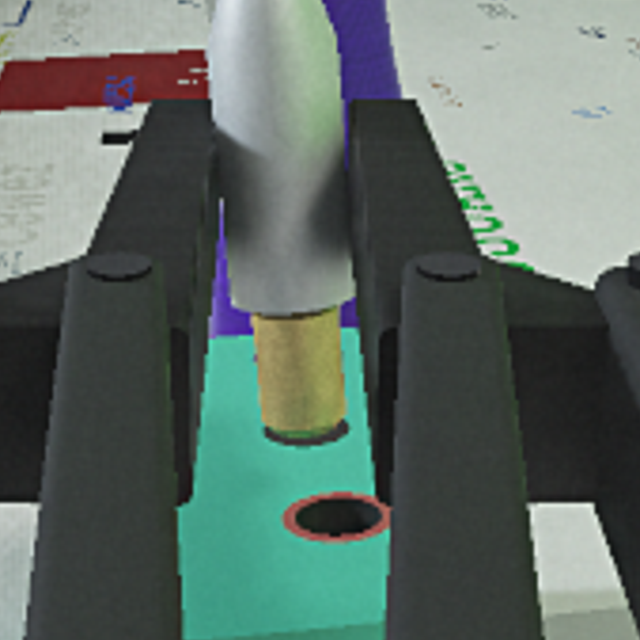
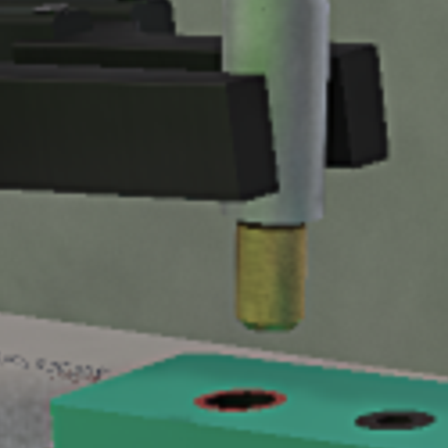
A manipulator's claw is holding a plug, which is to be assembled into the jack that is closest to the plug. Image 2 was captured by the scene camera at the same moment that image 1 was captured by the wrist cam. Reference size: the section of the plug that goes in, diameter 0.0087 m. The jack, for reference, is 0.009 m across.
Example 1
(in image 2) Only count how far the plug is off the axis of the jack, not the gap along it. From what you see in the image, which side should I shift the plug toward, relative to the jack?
The left
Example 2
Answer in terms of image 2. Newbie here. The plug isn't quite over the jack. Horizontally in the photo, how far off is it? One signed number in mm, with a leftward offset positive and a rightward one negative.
-4.0 mm
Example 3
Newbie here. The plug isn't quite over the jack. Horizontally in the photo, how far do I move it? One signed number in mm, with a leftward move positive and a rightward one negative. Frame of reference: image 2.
+4.0 mm
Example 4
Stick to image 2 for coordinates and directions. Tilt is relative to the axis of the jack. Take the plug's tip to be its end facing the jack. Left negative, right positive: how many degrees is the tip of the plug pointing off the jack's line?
-4.2°
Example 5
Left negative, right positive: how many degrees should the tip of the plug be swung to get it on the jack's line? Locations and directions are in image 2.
4.2°
